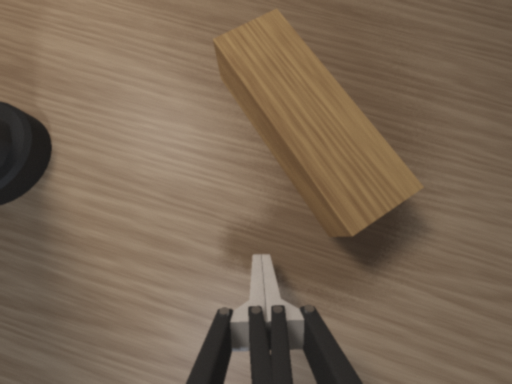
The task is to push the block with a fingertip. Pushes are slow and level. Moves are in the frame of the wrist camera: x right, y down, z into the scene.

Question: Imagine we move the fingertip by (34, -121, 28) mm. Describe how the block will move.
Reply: It slides along with almost no turn.
